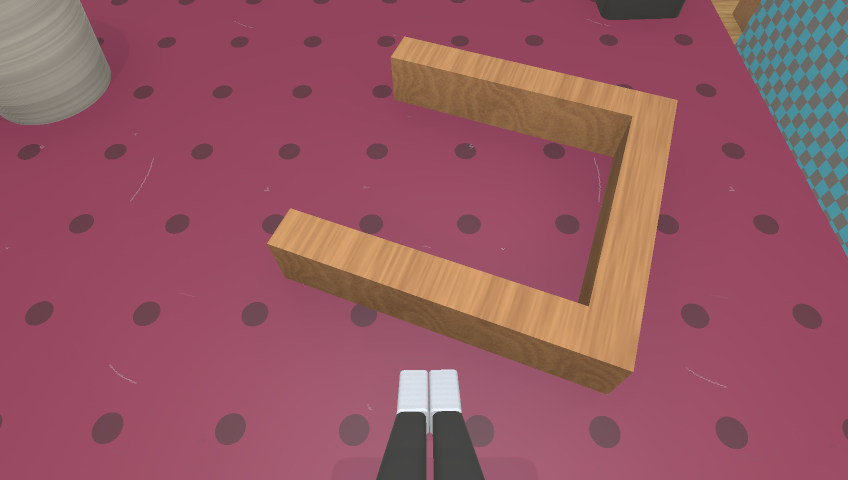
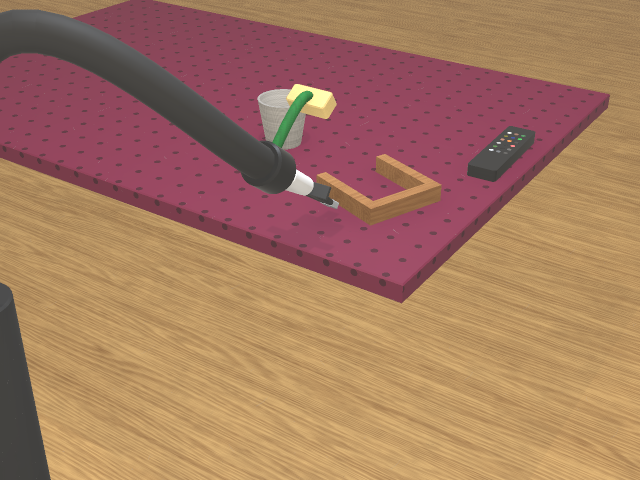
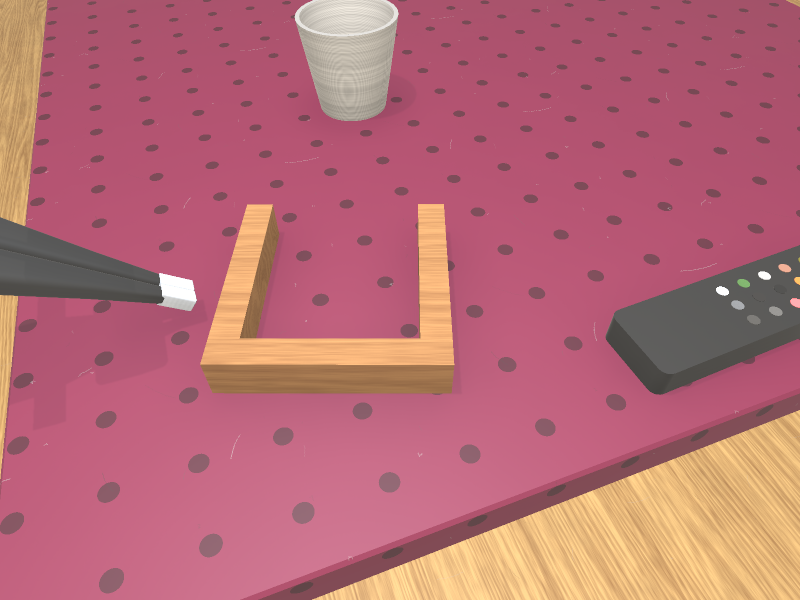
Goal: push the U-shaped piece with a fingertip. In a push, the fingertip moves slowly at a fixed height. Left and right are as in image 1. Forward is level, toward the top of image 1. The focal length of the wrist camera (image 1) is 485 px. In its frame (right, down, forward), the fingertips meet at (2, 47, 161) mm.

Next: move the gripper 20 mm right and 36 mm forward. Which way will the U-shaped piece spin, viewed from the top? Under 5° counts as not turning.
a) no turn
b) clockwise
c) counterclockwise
a
